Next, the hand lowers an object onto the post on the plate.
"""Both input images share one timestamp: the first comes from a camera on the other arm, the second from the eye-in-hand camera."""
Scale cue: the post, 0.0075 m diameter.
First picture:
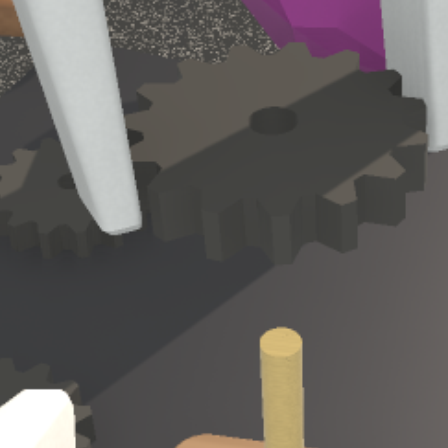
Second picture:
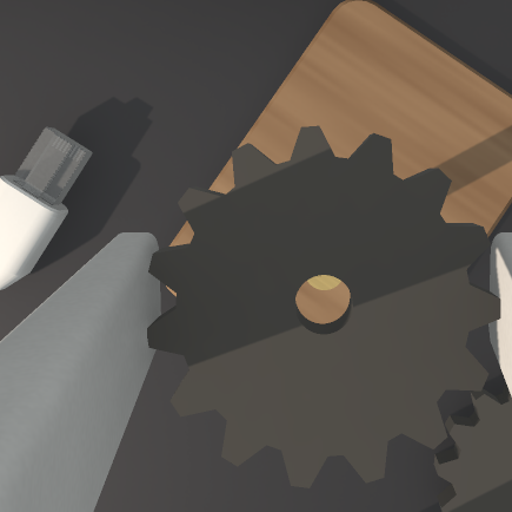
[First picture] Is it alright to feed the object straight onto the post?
Yes. It's lined up and straight, so push it straight on.
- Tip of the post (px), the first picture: (280, 342)
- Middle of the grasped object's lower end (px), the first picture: (276, 167)
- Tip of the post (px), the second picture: (324, 269)
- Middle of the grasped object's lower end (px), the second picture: (322, 295)
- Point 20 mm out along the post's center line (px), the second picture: (324, 281)
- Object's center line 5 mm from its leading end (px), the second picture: (323, 300)
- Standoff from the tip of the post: 38.2 mm
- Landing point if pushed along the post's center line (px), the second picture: (323, 269)
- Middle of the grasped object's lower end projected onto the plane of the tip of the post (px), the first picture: (281, 341)
